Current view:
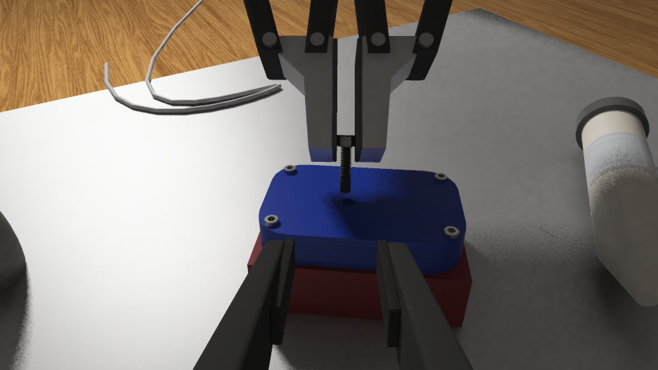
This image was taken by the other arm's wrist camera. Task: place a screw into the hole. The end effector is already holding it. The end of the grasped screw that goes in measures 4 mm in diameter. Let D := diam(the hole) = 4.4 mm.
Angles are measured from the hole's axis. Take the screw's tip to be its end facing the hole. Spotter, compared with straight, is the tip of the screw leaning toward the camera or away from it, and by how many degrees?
Toward the camera, 24°

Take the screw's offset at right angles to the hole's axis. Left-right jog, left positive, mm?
-1 mm
